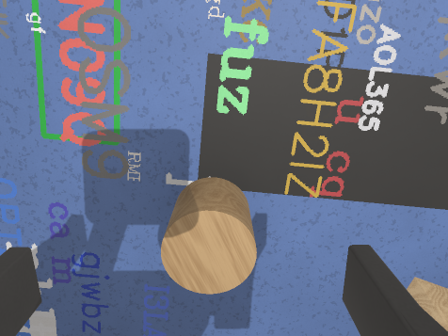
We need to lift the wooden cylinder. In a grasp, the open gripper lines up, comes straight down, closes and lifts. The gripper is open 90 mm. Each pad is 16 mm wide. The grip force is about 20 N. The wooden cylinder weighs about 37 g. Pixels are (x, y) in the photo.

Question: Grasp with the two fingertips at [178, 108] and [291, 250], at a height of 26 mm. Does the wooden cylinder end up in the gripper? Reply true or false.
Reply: false
